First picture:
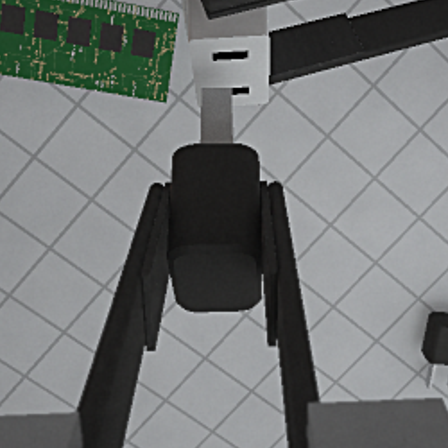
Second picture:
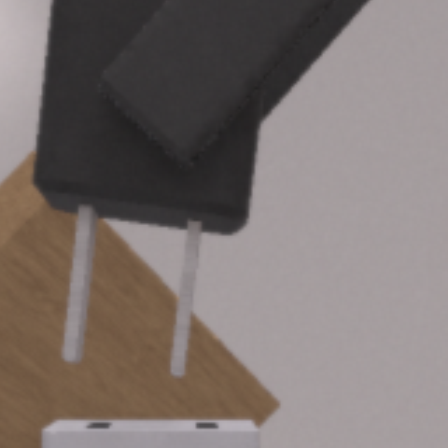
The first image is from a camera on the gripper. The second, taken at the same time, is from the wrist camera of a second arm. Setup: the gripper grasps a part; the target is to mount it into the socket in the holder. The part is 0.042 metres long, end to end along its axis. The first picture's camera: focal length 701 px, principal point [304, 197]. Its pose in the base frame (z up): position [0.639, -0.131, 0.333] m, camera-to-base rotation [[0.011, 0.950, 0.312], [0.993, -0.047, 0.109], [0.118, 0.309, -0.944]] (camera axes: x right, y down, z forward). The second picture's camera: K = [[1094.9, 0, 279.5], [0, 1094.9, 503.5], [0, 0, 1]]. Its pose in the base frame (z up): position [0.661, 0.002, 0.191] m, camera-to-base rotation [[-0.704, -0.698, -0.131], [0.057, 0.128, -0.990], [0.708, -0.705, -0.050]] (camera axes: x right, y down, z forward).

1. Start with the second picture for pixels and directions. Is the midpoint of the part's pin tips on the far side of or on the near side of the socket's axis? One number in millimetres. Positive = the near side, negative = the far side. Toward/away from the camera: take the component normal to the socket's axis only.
-4
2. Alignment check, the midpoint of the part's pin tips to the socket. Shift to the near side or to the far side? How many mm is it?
Near side, 4 mm
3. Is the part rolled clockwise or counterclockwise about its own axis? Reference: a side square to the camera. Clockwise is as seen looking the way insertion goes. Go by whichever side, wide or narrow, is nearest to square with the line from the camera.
Clockwise
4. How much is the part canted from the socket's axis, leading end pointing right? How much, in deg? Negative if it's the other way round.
-7.5
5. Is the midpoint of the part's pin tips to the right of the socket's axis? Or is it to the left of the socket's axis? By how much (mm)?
Left, 3 mm
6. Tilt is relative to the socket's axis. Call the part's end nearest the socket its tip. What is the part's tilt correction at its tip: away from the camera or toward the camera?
The tip needs 3.3° away from the camera.
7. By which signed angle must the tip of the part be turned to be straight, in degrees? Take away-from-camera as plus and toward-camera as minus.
+3.3°
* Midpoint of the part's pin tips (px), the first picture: [218, 109]
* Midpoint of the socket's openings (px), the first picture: [231, 74]
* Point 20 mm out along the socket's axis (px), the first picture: [238, 153]
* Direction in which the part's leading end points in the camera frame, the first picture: [-0.06, -0.83, 0.56]
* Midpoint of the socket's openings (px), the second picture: [153, 425]
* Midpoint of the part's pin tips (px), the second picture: [124, 369]
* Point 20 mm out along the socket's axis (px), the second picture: [150, 253]
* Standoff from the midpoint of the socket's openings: 7 mm
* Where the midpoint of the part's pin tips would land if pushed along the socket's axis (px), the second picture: [125, 423]
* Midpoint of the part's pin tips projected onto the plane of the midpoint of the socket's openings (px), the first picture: [216, 84]
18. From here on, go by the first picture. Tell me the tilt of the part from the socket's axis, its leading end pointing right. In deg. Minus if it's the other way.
3.6
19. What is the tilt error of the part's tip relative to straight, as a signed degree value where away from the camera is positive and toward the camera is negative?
+7.3°
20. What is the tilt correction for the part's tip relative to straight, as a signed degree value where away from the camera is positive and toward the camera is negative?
-7.3°
